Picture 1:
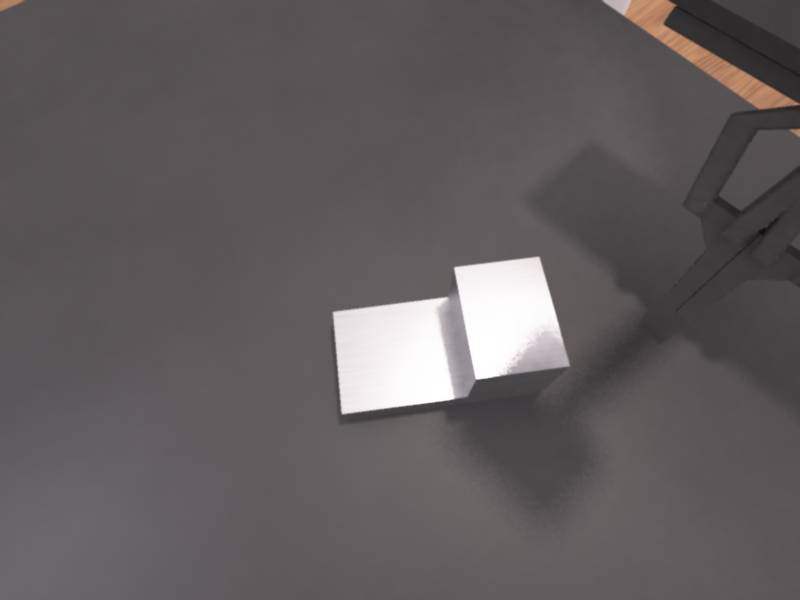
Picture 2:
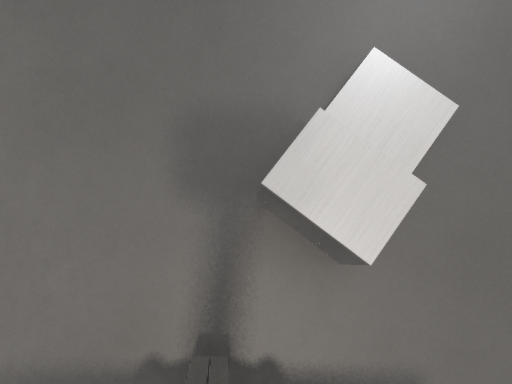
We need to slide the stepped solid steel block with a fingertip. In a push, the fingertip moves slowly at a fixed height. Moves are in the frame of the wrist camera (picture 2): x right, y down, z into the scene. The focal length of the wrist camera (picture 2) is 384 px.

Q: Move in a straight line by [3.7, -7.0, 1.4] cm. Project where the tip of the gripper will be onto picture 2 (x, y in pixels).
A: [317, 161]

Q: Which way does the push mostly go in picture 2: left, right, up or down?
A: up

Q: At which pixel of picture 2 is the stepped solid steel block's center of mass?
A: [347, 170]

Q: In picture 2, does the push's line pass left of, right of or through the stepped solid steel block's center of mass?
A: Left of it

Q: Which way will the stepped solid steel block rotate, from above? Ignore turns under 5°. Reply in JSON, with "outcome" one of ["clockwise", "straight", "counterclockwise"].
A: {"outcome": "clockwise"}
